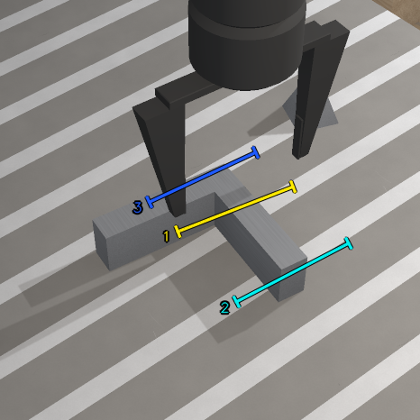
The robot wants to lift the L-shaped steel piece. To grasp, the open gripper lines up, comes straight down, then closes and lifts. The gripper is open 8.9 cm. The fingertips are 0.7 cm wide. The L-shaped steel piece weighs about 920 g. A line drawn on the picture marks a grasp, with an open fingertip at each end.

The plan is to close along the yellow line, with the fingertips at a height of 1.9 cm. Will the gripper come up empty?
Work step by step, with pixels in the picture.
Open fingertips: (177, 231) and (293, 186)
Way in: clear.
The fingers overlap it by 1.3 cm from their tips.
Width at the pads: 1.9 cm
Once gripped, the pads press on it head-on.
Weight: about 920 g
Center of mass: (207, 227), 2.3 cm horizontally from the middle of where it's gripped
The pads can hold that.
Answer: No
